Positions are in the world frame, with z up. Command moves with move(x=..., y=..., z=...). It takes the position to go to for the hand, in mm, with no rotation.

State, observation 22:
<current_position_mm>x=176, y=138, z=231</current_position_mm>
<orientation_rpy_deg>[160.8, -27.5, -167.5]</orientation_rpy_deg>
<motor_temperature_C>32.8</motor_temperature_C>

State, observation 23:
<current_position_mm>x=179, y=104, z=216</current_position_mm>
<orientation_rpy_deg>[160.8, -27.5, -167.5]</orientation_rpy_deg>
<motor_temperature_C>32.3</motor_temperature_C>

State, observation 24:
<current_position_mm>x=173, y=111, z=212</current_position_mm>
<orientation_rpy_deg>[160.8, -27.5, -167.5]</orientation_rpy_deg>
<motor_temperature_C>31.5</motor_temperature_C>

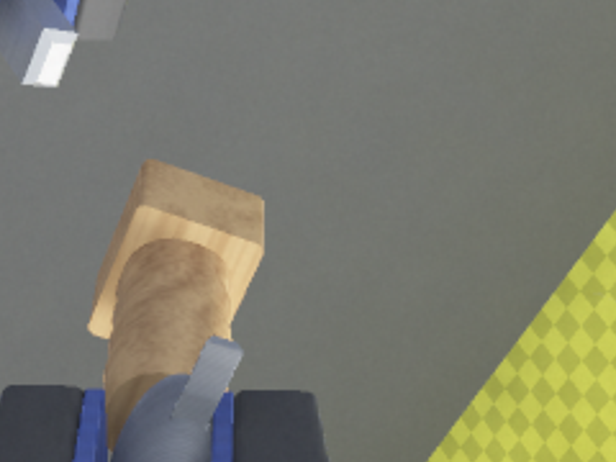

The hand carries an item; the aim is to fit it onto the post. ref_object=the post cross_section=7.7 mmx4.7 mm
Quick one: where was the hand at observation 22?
x=176, y=138, z=231

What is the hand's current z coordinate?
212 mm
